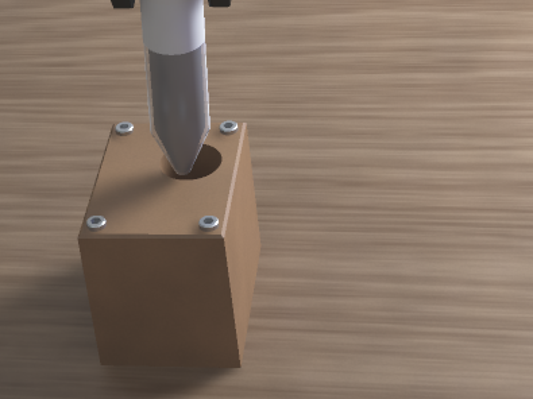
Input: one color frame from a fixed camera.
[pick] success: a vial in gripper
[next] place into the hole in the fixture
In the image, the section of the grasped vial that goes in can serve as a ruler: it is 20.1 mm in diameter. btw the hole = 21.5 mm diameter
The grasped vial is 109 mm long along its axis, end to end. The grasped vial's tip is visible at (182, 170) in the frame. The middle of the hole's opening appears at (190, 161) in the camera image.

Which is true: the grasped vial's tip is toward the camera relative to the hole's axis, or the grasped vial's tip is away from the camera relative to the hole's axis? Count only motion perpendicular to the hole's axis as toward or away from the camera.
toward
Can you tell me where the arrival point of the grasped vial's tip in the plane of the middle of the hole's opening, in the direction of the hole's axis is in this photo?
(183, 171)
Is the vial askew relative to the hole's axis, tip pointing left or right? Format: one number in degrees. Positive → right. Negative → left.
-3
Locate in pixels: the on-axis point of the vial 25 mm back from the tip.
(178, 110)
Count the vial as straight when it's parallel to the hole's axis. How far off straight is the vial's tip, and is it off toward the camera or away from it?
2°, away from the camera
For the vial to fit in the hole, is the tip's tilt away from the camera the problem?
Yes
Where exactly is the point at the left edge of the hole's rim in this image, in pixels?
(159, 165)
